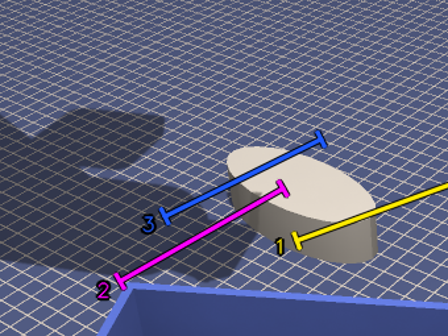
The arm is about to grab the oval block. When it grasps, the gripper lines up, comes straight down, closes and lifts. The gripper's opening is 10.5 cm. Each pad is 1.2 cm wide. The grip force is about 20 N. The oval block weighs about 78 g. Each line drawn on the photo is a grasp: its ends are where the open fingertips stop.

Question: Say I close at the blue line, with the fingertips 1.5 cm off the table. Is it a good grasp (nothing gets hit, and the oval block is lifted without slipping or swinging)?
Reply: Yes.
